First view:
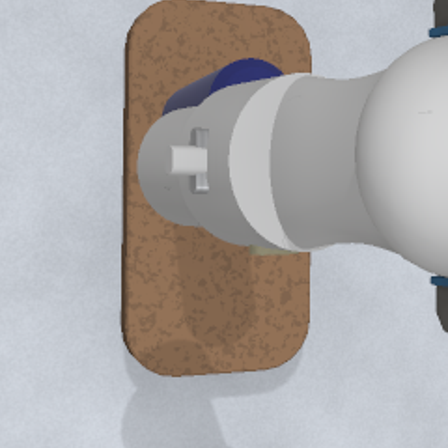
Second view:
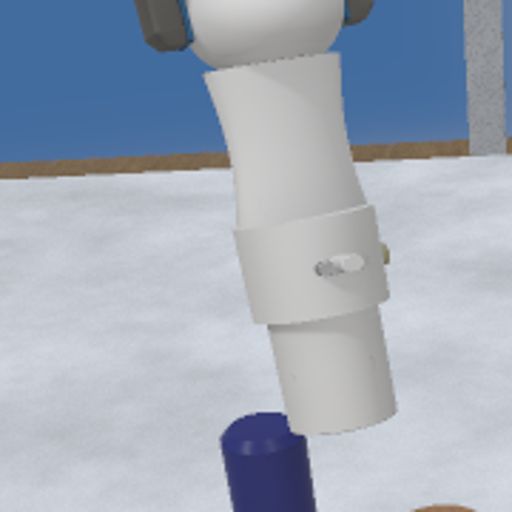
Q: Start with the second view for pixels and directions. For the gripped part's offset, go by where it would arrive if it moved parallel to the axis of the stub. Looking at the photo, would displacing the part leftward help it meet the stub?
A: Yes
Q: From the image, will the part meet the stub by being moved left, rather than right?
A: Yes
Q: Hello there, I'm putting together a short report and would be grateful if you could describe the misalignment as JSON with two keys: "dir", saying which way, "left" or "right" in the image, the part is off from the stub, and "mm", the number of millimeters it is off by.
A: {"dir": "right", "mm": 17.0}
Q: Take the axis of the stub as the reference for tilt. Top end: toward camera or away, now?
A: away
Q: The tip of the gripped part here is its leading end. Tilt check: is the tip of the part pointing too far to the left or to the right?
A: right
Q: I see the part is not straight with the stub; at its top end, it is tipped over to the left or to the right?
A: It is tipped to the left.
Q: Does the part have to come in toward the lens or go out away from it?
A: out
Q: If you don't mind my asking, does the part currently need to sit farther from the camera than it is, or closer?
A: farther
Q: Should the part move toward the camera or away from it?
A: away
